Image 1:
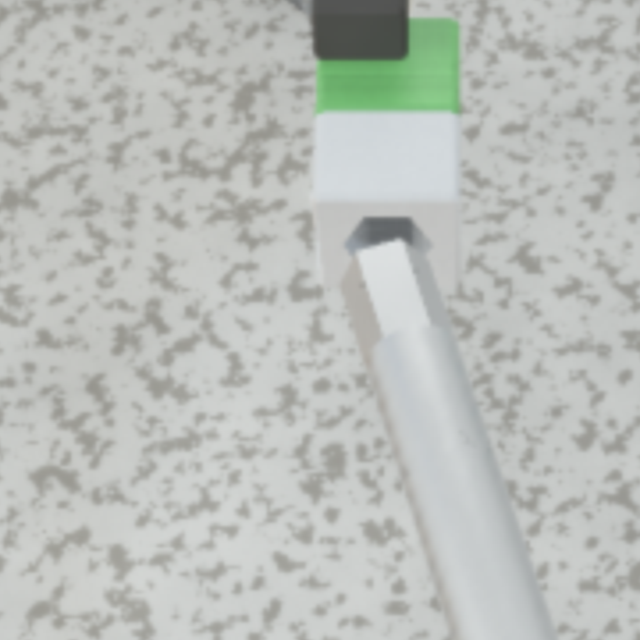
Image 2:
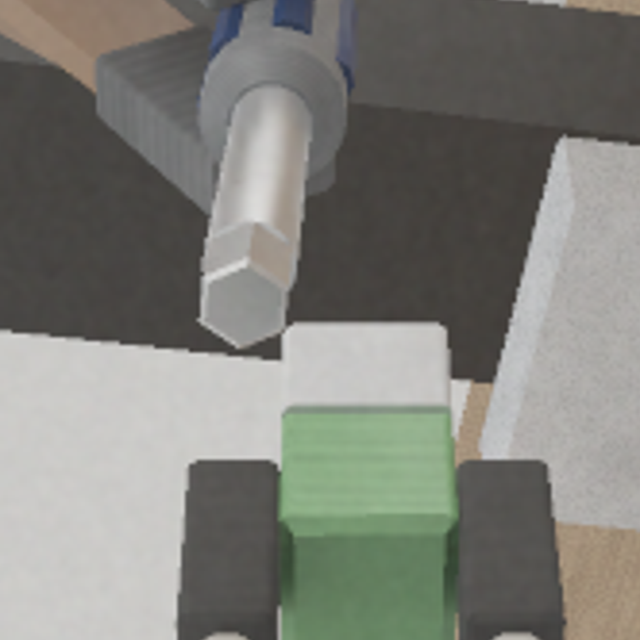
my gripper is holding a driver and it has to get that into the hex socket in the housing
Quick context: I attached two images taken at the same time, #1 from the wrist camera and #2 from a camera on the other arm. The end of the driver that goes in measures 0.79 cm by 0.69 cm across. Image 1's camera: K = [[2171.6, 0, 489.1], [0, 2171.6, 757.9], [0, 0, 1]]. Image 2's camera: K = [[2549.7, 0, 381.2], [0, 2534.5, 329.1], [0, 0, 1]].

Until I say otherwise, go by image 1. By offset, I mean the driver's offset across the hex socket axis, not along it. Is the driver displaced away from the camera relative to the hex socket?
No

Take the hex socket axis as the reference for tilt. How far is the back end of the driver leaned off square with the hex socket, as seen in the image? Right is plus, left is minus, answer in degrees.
15°

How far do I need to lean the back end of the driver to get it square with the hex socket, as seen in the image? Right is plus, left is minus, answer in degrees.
-15°

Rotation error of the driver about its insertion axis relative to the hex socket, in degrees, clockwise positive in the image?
-6
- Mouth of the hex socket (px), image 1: (388, 245)
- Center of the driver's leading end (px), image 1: (382, 268)
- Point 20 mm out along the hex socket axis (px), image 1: (385, 416)
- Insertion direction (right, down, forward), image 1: [-0.01, -0.86, 0.50]
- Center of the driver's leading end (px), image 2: (243, 305)
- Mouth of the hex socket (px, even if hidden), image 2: (365, 392)
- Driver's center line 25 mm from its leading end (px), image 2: (257, 211)
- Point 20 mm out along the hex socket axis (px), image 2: (362, 249)
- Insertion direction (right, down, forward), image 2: [0.02, 0.57, -0.82]
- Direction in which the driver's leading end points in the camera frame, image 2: [0.00, 0.35, -0.94]
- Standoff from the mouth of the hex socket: 12 mm
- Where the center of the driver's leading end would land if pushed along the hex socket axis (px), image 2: (239, 392)
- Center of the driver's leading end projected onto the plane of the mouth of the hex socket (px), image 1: (384, 167)

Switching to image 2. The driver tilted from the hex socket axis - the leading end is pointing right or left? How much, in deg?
1° left

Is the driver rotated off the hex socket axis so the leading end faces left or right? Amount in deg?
1° left
